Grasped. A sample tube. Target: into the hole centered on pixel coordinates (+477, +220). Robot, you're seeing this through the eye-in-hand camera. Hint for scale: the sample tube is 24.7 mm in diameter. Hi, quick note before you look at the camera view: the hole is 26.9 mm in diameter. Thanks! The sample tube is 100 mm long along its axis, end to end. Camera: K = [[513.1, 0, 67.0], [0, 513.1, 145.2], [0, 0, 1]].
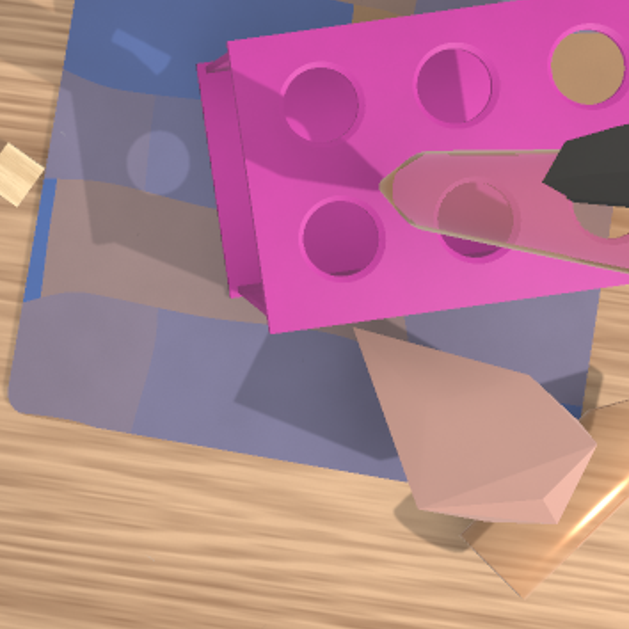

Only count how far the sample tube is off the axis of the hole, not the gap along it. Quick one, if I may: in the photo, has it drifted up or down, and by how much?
Up, 7.4 mm
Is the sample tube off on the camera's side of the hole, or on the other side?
the camera's side
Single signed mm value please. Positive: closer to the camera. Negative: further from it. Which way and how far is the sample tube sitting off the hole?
34.0
